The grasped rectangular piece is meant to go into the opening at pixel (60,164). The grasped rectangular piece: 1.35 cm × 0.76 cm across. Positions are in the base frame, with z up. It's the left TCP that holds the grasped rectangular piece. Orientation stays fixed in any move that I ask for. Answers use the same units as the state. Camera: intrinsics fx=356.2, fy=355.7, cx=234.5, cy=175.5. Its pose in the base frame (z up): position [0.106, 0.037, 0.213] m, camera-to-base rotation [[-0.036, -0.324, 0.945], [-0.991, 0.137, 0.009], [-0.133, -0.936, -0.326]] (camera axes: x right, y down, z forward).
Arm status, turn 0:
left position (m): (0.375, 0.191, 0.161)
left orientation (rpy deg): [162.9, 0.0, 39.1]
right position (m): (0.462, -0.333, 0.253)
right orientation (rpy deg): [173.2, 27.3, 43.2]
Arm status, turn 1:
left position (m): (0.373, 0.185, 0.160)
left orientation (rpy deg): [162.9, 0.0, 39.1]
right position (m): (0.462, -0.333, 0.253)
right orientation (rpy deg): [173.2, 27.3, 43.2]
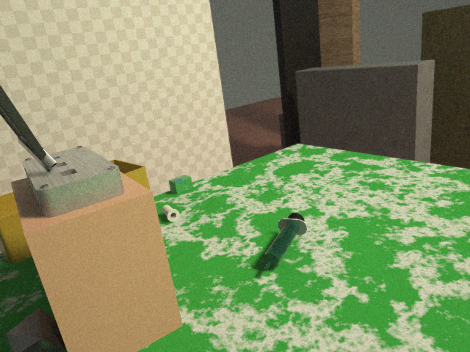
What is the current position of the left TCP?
(0.373, 0.185, 0.160)

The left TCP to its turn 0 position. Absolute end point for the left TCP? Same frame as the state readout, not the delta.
(0.375, 0.191, 0.161)
